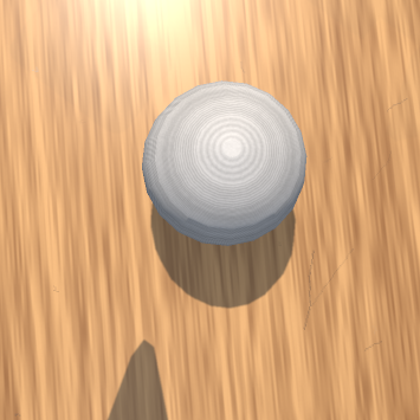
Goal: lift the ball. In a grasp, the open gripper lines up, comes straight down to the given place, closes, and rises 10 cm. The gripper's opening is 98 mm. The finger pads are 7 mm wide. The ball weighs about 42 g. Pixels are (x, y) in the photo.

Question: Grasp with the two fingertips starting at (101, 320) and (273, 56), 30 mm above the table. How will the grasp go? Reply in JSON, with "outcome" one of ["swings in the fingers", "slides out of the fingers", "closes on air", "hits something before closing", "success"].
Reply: {"outcome": "success"}
